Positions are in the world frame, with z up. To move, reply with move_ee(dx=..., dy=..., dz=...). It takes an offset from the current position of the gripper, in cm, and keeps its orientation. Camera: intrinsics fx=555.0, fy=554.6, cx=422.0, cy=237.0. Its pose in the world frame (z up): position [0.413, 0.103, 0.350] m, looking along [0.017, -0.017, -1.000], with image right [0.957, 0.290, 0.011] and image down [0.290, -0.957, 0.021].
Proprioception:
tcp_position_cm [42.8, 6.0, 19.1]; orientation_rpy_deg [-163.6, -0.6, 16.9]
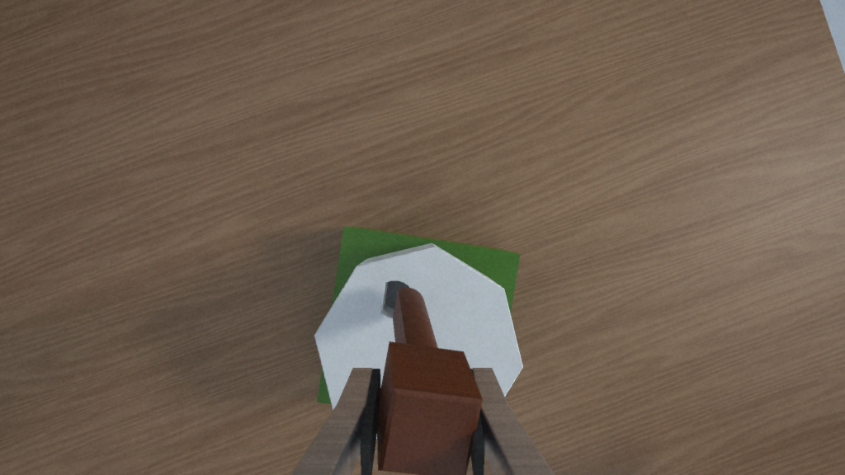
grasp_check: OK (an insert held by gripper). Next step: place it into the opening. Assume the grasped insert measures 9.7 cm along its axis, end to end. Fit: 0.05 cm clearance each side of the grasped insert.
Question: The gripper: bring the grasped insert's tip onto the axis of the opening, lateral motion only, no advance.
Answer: move_ee(dx=-0.5, dy=-0.1, dz=0.0)
